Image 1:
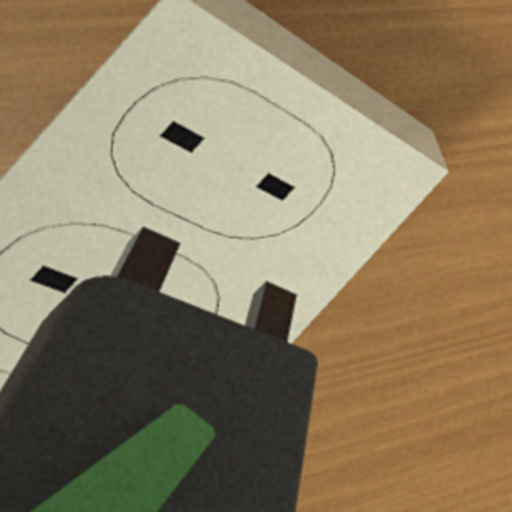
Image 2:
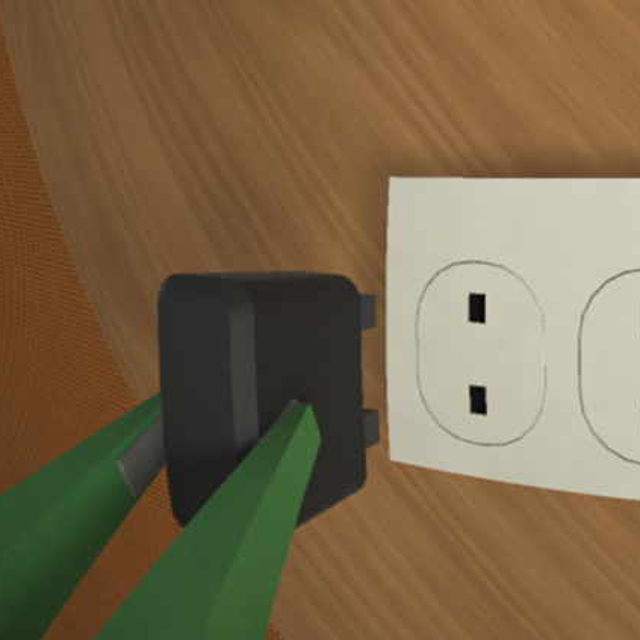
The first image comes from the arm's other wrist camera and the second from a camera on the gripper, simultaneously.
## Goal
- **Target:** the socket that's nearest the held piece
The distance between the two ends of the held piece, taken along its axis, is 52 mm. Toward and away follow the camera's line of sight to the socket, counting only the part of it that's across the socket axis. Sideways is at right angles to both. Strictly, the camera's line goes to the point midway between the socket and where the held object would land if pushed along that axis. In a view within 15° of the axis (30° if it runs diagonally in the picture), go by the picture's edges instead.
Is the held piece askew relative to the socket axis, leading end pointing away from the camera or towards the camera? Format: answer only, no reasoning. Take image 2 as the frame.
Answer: Away
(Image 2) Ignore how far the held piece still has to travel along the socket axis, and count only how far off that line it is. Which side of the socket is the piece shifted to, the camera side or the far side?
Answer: The camera side, 0.9 mm.
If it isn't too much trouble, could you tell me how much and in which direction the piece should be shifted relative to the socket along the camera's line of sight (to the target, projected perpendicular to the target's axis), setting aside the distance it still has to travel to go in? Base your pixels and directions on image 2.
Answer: 0.9 mm away from the camera
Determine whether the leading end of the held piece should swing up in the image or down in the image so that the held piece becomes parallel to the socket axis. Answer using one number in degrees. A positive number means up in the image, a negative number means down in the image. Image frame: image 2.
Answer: -3
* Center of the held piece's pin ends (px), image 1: (219, 267)
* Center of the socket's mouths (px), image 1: (231, 163)
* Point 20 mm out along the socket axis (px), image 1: (222, 203)
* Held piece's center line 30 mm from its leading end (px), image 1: (171, 404)
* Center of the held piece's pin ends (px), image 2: (368, 367)
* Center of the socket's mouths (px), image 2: (477, 354)
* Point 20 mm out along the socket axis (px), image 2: (430, 364)
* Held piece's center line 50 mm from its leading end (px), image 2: (207, 415)
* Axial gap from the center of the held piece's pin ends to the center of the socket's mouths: 42.1 mm
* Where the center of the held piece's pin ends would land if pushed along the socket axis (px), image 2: (478, 346)
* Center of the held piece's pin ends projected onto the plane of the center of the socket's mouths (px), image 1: (238, 168)
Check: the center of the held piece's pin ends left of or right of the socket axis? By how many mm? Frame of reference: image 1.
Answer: Right, 1.7 mm
